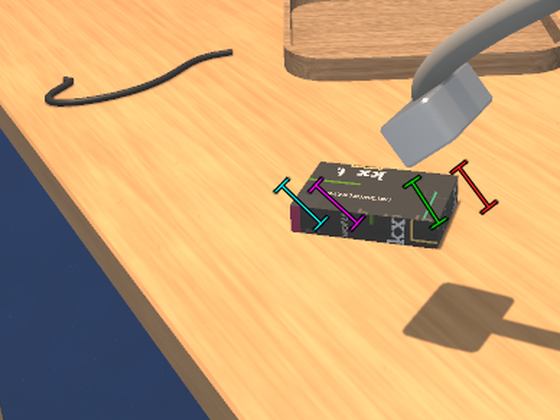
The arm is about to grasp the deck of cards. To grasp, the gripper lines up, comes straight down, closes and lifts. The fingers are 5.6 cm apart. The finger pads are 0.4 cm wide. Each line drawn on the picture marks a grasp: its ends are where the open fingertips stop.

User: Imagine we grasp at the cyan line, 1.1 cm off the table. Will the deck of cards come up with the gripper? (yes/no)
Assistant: no
